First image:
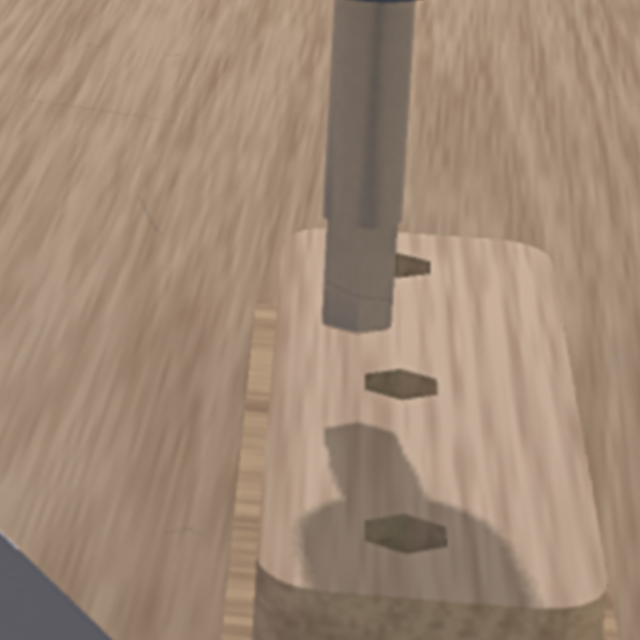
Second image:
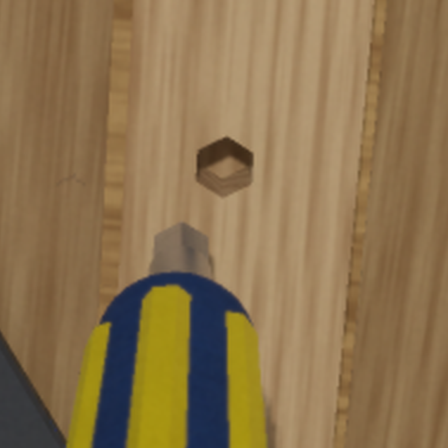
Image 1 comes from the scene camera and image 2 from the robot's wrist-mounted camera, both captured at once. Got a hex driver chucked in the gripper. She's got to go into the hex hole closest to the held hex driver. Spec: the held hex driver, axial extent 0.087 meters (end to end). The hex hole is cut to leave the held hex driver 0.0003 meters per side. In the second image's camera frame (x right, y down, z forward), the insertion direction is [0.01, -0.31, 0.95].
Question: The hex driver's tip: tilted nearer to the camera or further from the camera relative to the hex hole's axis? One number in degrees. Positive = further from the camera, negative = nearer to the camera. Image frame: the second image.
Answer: 1.4
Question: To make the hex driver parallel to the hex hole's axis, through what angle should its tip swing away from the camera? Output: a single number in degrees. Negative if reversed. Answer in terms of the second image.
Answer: -1.4
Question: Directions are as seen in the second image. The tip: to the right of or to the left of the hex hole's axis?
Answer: left
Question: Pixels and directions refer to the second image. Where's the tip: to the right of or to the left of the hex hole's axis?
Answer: left
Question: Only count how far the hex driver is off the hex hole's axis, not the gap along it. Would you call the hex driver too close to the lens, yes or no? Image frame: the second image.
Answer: No
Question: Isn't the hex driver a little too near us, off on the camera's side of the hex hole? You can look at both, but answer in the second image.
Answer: No
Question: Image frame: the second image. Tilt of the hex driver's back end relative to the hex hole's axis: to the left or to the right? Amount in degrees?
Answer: left, 0.3°
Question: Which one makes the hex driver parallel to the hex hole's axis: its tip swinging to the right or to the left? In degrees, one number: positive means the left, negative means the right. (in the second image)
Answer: 0.3
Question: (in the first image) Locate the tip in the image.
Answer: (355, 322)
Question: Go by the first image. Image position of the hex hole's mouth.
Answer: (401, 384)
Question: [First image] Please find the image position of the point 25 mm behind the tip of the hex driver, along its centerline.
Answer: (371, 51)
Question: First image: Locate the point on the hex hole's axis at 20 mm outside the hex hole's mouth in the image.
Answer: (415, 178)
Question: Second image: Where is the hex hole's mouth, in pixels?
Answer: (224, 167)
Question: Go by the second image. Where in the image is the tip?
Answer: (181, 249)
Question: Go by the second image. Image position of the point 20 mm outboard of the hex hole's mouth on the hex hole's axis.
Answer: (226, 217)
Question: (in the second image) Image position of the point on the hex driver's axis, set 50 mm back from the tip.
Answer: (172, 410)
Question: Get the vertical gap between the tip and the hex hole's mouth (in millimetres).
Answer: 8.7 mm
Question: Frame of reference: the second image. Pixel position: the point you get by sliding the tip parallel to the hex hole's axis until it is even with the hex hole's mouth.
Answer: (181, 226)
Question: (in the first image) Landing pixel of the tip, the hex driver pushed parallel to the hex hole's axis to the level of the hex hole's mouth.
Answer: (349, 413)
